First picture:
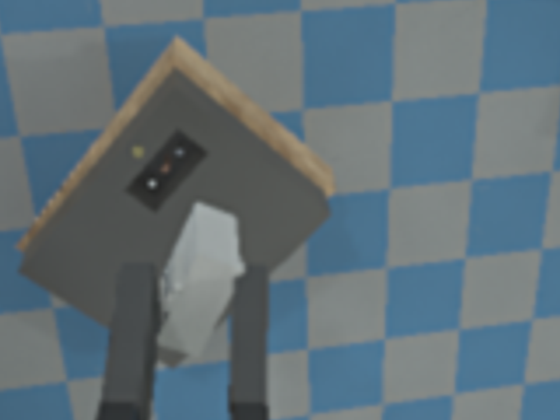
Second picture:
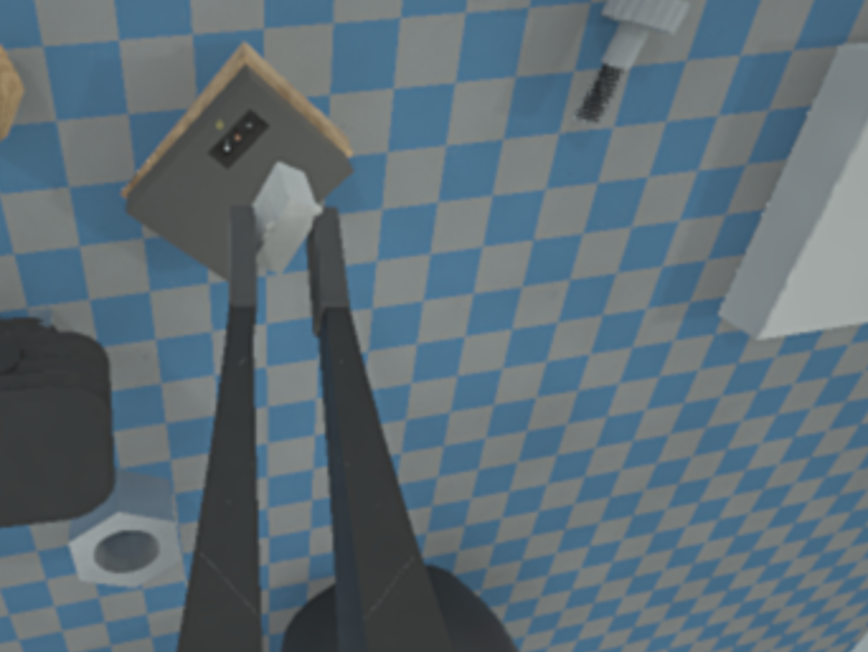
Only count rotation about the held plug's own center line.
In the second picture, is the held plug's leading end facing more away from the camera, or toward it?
Away

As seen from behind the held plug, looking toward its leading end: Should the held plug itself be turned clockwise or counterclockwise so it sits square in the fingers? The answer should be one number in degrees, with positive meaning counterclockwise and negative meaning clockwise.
24

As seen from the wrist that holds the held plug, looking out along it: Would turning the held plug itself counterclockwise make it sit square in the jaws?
Yes
